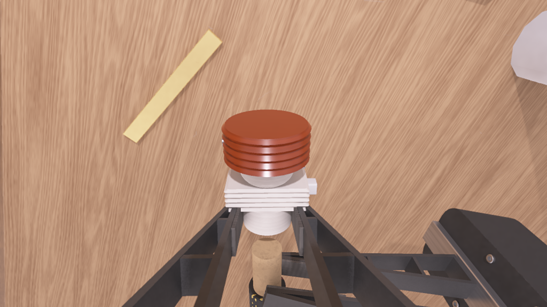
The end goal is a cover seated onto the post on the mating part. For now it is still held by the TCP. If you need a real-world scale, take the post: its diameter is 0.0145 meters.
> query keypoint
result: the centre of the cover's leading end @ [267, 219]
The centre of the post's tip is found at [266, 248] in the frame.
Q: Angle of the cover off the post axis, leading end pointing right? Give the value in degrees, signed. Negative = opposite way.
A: 0
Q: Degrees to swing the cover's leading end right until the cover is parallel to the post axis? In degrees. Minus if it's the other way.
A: 0
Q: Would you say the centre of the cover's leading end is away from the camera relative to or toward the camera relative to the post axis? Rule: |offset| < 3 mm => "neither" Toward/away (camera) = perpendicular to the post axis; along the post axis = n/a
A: Away
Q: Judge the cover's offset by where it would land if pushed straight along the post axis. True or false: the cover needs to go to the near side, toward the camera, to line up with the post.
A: True
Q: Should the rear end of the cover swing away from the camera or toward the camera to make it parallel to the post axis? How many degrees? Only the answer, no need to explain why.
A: 0°
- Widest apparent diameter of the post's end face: 30 px
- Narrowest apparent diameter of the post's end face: 22 px
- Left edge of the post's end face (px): [251, 248]
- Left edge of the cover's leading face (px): [243, 219]
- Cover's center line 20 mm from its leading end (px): [267, 184]
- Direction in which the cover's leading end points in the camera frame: [0.00, 0.89, 0.46]
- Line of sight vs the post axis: 46°
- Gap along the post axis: 1.24 cm
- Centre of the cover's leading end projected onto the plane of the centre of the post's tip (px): [267, 239]
